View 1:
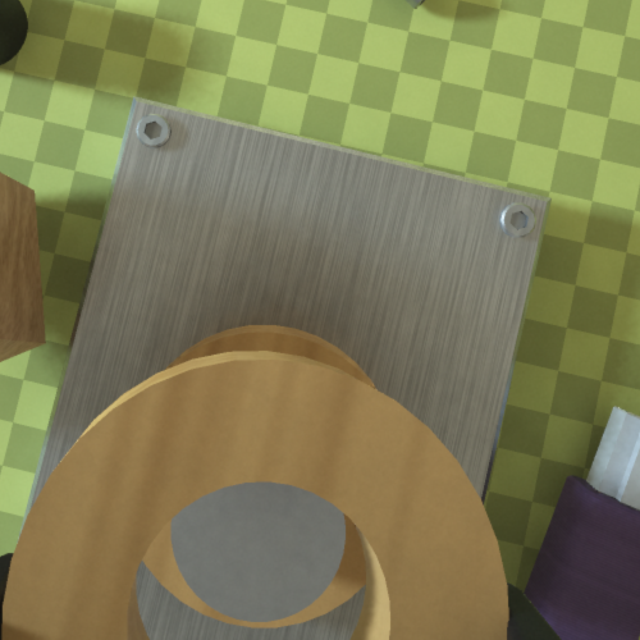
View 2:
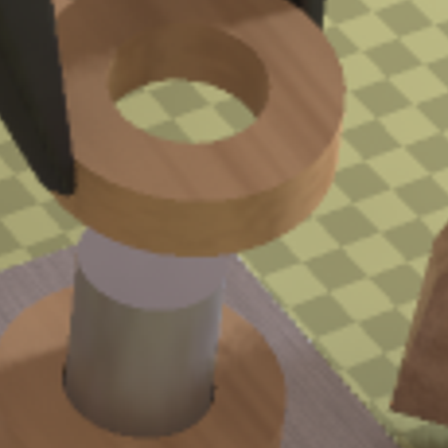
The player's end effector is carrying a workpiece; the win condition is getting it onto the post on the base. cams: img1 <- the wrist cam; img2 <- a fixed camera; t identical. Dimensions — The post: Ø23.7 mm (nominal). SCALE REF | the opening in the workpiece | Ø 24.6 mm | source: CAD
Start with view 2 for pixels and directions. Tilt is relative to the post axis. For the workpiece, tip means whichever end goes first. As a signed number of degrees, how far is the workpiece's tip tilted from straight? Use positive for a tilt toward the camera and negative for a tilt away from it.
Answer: -6.1°

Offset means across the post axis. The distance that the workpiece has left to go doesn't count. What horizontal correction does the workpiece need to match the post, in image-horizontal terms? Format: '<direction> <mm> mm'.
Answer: left 2.7 mm

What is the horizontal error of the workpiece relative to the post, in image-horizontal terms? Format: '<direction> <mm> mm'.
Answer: right 2.7 mm

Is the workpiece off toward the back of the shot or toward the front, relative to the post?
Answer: Toward the front

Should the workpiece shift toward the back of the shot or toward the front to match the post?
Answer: Toward the back
